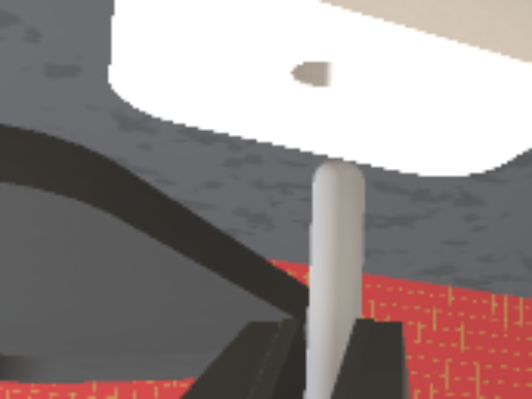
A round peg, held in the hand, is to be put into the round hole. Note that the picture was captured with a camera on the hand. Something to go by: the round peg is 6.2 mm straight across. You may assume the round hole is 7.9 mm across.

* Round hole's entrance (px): (327, 76)
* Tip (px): (339, 160)
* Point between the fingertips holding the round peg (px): (337, 373)
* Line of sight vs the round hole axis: 66 deg
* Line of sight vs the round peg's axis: 70 deg
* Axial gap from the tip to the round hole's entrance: 6.8 mm
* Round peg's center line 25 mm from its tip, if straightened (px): (333, 361)
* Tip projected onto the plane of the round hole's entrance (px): (341, 107)
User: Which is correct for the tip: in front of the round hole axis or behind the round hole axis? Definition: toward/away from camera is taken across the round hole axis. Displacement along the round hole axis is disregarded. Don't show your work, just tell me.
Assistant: Behind
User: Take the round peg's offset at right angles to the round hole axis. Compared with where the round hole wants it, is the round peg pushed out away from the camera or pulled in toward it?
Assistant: Pushed out
